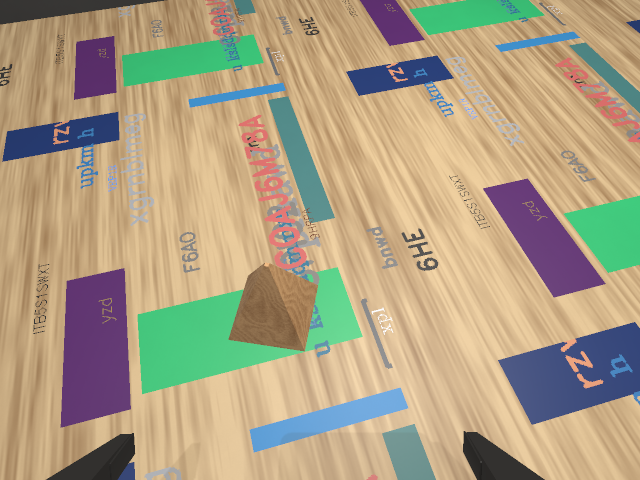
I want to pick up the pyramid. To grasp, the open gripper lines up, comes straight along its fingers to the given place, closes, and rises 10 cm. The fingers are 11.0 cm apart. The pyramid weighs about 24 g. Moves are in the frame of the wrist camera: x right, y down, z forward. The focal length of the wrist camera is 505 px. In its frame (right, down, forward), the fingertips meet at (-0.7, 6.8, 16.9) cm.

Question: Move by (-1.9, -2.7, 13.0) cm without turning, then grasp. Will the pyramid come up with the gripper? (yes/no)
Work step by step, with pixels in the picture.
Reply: Open fingertips: (182, 309) and (367, 307)
Their height above the table: 1.5 cm
Way in: clear.
The fingers overlap it by 1.3 cm from their tips.
Width at the pads: 3.5 cm
Once gripped, the pads press on it about 25° from head-on.
Weight: about 24 g
Center of mass: (272, 300)
The pads can hold that.
Answer: yes

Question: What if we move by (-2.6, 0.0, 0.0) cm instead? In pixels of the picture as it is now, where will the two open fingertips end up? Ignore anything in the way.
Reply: (58, 443) and (386, 441)

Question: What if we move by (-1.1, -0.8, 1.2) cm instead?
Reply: (116, 407) and (423, 405)
